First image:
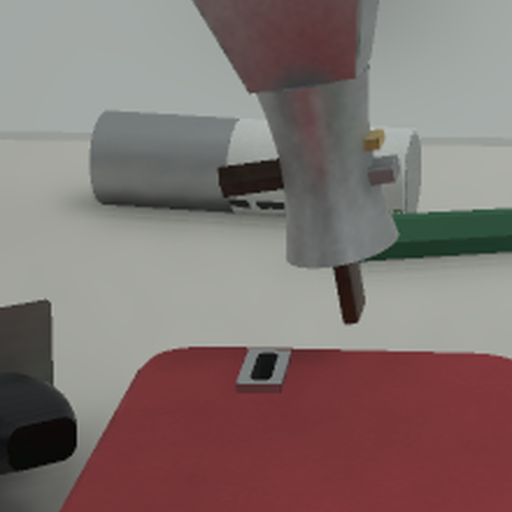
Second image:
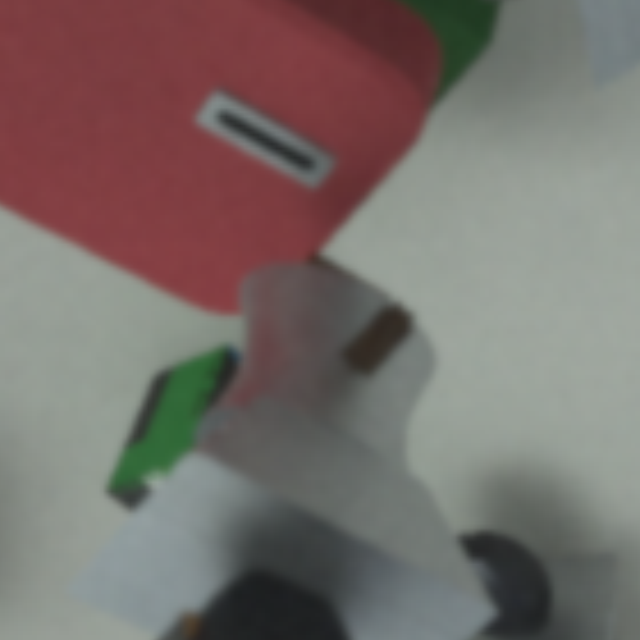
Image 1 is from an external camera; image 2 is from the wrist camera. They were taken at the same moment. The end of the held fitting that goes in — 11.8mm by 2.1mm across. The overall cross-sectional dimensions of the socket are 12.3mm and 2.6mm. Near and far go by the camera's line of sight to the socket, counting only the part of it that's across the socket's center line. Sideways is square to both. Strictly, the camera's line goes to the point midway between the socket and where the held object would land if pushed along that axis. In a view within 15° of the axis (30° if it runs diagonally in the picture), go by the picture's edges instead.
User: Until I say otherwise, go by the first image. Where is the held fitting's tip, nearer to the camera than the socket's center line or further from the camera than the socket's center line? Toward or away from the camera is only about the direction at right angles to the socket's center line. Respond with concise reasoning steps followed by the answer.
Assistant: The first image: tip at [354, 313], socket at [264, 366]
The second image: tip at [350, 279], socket at [266, 141]
Let g be the gap along the axis, d the offset away from the first image's camera, and s the offset to the right in the first image
s ≈ 11.3 mm
In the first image it looks 6.9 mm out along the axis: 0.96 g + 0.28 d - 0.01 s = 6.9
In the second image it looks 14.8 mm across the axis (right is positive): 0.99 d - 0.12 s = 14.8
Solving: g = 2.5 mm, d = 16.3 mm
Answer: Further

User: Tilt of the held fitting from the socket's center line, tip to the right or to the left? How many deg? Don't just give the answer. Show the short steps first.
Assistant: Tip at [354, 313]
30 mm back along its center line: [314, 88]
If it were straight, that would be at [358, 86]
The difference has a component of 43.7 px to the left
At about 7.91 px/mm, that's 43.7 / 7.91 = 5.5 mm
Its tail end leans asin(5.5 / 30) = 11° that way, so its tip points to the right
Answer: 11° right

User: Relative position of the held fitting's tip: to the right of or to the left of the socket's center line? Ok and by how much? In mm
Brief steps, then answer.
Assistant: Tip at [354, 313], socket at [264, 366]
Gap along the axis ≈ 2.5 mm
Pushed straight in, it lands at [354, 331]
Its miss has a component of 89.8 px to the right
Scale that way ≈ 7.93 px/mm
Offset = 89.8 / 7.93 = 11.3 mm
Answer: 11.3 mm right

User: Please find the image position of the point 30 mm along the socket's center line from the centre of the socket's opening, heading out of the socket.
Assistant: [264, 124]

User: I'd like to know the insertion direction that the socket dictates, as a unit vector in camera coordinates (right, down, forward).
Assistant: [-0.04, 0.97, 0.25]

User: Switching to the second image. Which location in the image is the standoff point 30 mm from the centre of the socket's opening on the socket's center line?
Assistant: [180, 349]

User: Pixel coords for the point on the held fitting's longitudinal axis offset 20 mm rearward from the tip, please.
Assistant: [325, 396]

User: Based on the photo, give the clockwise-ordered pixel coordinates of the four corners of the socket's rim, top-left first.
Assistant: [222, 106], [319, 162], [308, 175], [212, 120]

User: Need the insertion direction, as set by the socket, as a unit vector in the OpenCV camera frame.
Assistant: [0.12, -0.68, 0.72]

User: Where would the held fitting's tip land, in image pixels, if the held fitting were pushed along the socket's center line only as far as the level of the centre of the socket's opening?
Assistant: [355, 263]
